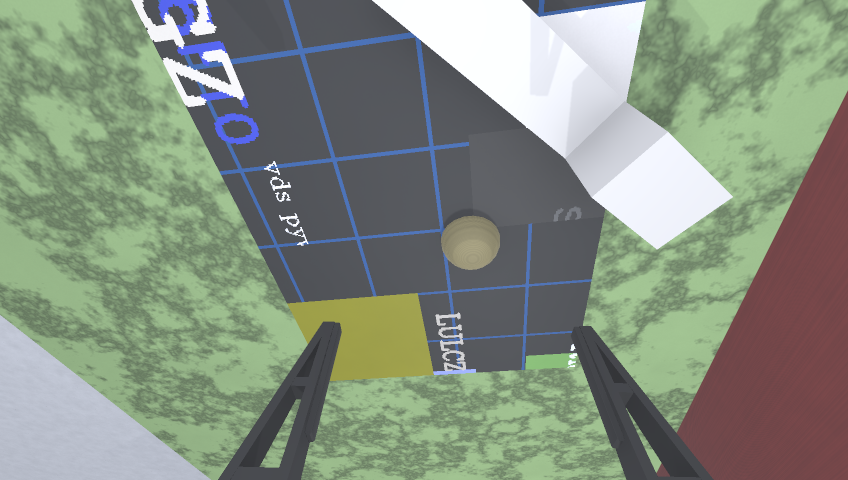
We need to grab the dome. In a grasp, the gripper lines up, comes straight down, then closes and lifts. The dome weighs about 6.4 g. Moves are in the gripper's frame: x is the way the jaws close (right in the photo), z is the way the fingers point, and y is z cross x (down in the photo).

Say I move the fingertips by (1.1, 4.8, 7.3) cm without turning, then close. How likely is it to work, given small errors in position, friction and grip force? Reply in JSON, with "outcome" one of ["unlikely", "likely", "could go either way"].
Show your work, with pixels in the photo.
Open fingertips: (395, 283) and (534, 285)
Their height above the table: 1.2 cm
Way in: clear.
Between the pads: nothing. They close 0.9 cm to the side of it.
Answer: {"outcome": "unlikely"}

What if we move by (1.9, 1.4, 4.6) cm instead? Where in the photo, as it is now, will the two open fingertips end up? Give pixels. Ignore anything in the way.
(402, 271) and (574, 273)

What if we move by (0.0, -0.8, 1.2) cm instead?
(344, 287) and (567, 290)

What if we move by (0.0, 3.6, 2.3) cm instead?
(361, 338) and (538, 341)

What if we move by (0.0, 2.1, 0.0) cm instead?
(348, 361) and (558, 365)
